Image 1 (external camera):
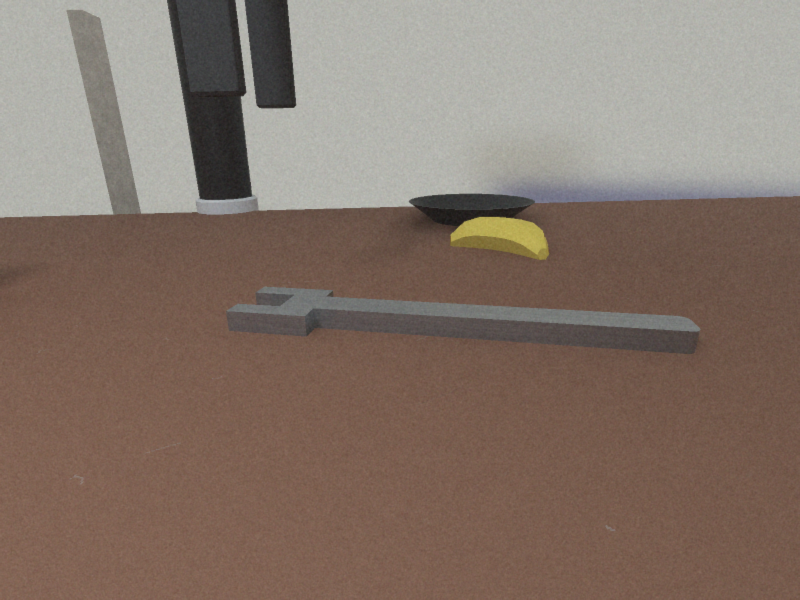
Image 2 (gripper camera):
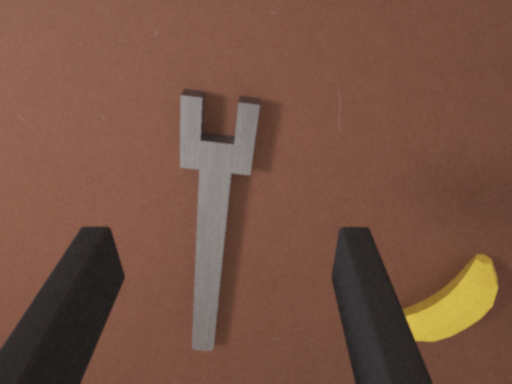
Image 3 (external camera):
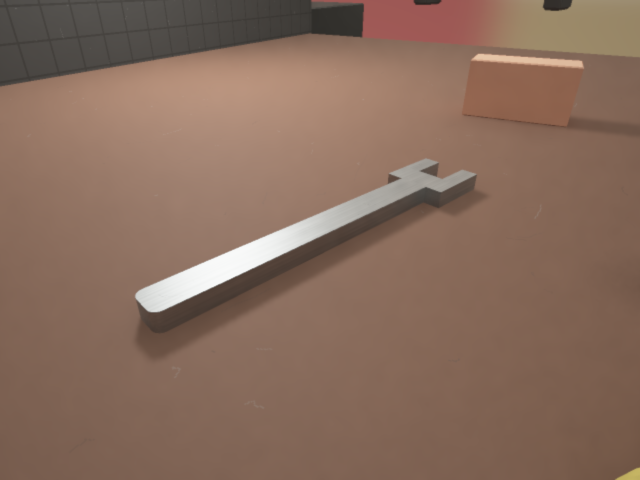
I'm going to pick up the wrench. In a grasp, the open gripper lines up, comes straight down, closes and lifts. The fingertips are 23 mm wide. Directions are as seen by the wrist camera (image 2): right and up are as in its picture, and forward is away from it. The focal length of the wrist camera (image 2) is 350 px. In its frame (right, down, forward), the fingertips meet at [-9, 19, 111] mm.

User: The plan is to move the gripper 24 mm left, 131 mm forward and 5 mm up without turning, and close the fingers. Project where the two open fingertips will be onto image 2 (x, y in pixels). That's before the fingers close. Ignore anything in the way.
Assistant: [158, 211] and [257, 211]

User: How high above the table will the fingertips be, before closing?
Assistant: 5 mm

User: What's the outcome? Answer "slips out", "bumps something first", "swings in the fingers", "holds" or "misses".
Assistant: holds

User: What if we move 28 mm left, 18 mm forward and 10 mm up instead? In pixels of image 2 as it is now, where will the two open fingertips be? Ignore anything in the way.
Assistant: [63, 215] and [247, 216]

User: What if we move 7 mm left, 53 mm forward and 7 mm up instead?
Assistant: [148, 217] and [294, 218]

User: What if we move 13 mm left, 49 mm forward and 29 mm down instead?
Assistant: [132, 296] and [280, 297]

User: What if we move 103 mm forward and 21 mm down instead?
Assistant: [185, 257] and [296, 257]

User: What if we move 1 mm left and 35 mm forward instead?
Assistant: [150, 235] and [312, 236]

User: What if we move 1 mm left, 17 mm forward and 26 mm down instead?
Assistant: [135, 313] and [321, 314]
